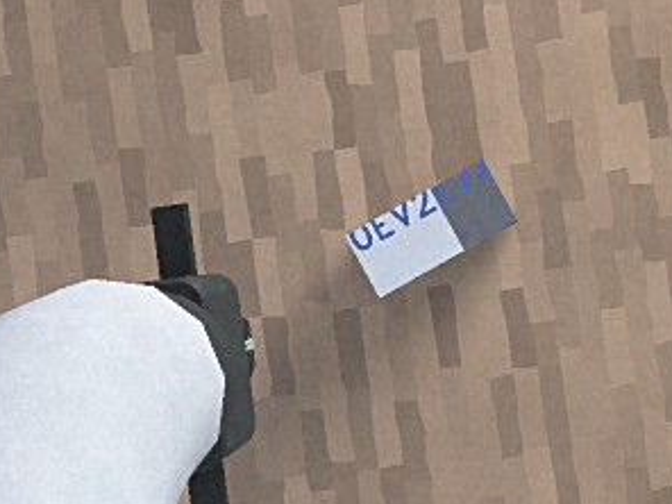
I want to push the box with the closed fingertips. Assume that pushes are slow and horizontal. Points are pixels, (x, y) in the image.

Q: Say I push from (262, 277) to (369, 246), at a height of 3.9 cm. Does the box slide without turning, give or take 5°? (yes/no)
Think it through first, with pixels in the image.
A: In the image, it goes mostly right.
The center of mass is at (434, 228).
The push's line passes through the center of mass.
Pushing right, through the center of mass, slides it with almost no turn.
Answer: yes
